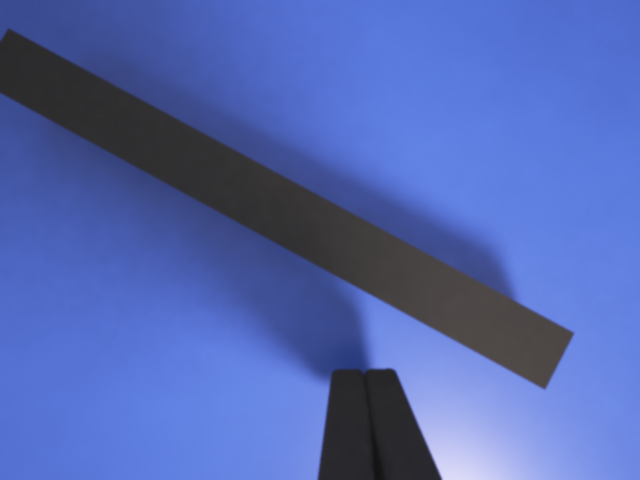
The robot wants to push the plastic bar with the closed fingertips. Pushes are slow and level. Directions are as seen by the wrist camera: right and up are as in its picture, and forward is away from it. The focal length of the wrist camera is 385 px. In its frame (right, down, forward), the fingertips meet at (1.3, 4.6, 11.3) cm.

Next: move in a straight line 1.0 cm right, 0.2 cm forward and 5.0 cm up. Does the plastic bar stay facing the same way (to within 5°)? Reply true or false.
false
